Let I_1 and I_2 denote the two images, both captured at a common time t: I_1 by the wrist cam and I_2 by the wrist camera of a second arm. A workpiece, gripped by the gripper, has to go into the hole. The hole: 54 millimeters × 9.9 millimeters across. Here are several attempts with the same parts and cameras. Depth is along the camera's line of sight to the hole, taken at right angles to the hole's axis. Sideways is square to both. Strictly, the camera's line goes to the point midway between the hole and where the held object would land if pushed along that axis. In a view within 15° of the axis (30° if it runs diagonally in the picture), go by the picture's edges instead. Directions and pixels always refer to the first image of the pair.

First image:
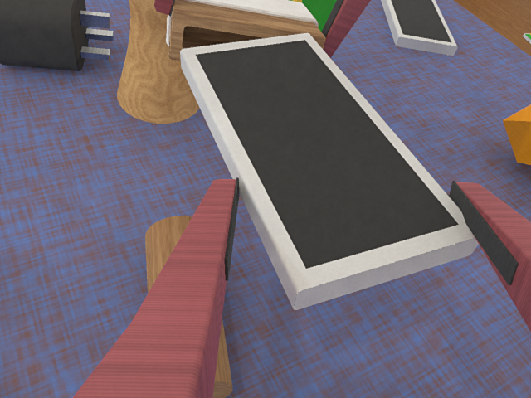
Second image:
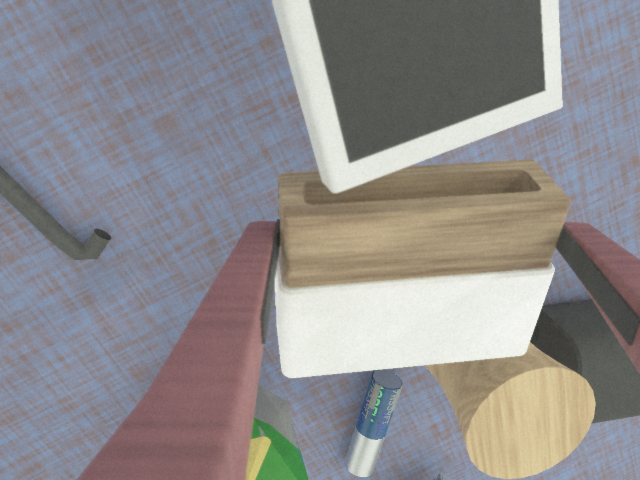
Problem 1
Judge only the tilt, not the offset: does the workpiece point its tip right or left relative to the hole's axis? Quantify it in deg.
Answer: 8.3° left

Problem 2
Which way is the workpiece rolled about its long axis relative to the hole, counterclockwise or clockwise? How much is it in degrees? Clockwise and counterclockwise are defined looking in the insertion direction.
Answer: 10.6° counterclockwise

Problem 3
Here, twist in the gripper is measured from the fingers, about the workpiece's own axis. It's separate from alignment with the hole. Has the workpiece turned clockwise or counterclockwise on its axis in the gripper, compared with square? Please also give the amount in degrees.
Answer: 3.9° clockwise
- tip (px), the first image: (247, 51)
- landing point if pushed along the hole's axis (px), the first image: (243, 41)

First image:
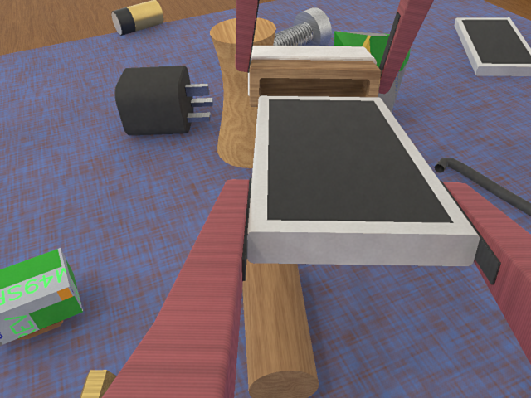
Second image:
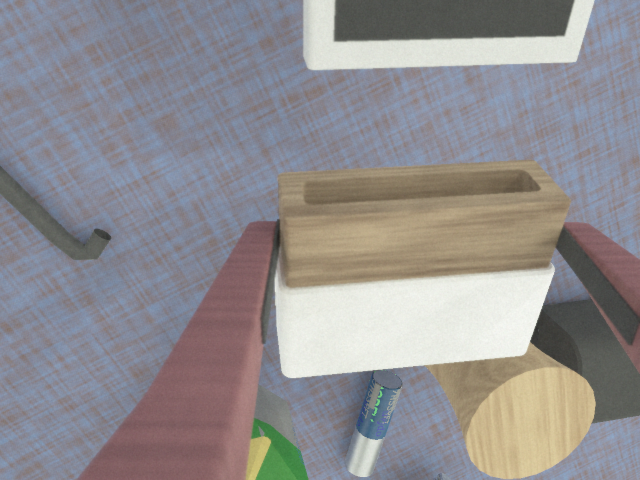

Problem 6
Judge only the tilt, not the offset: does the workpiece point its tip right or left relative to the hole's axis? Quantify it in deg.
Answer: 0.0°

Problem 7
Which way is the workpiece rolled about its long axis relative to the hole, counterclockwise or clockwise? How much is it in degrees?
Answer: 0.0°

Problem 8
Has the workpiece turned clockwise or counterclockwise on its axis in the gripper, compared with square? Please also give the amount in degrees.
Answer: 0.0°
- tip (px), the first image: (319, 106)
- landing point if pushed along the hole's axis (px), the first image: (314, 88)

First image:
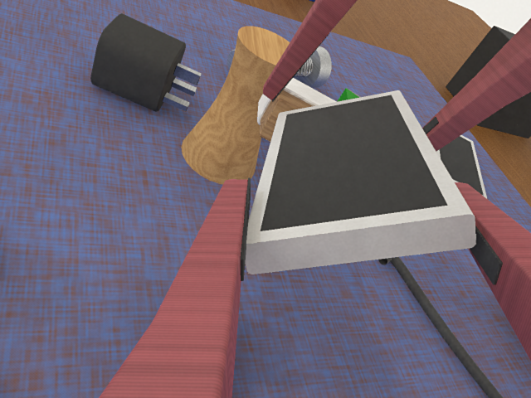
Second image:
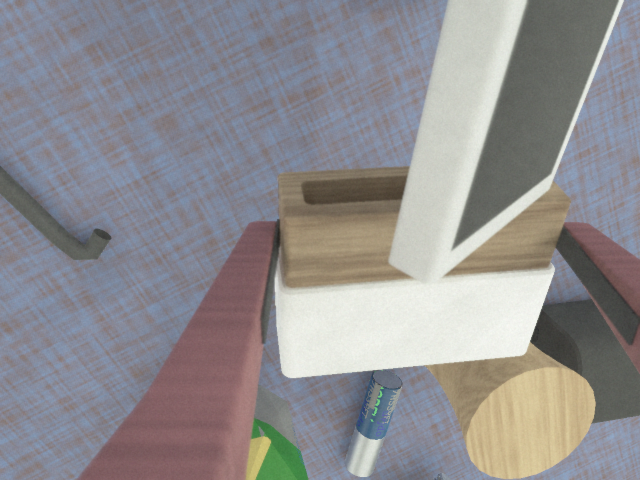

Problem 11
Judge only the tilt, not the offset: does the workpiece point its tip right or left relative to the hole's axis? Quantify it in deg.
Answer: 4.7° right

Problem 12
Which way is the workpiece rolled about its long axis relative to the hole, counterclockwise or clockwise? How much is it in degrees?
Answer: 41.0° counterclockwise

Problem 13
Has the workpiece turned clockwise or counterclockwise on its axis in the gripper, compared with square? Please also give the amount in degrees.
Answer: 13.3° counterclockwise
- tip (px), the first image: (339, 111)
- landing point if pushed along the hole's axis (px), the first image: (338, 109)
